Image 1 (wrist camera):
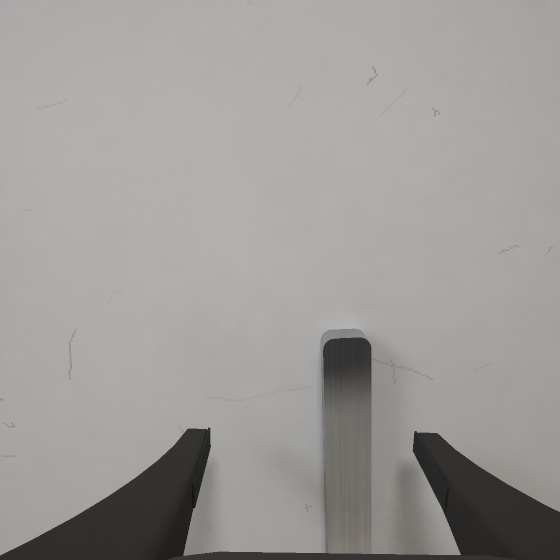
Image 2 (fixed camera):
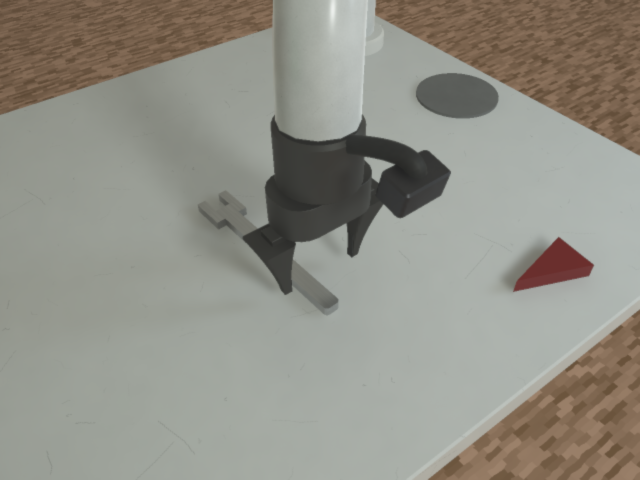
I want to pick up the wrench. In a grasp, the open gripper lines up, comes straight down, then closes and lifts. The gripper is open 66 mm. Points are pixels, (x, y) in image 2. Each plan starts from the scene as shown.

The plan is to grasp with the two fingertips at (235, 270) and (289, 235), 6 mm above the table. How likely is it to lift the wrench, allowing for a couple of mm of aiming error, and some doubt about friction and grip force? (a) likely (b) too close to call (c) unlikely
b

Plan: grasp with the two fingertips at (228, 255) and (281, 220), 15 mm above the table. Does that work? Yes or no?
No

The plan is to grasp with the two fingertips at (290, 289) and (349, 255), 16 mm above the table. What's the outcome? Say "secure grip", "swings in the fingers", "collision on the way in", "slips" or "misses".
misses
